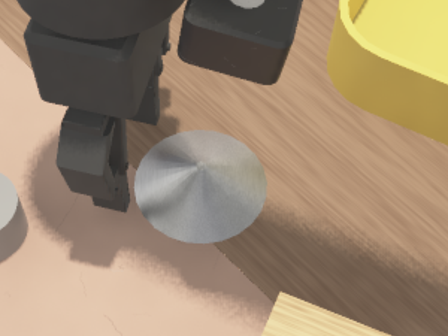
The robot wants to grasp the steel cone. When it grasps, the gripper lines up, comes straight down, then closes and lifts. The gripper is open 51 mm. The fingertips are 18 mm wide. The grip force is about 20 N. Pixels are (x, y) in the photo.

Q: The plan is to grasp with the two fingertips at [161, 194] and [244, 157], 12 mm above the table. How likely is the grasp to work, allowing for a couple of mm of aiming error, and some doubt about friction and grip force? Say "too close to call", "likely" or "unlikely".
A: unlikely
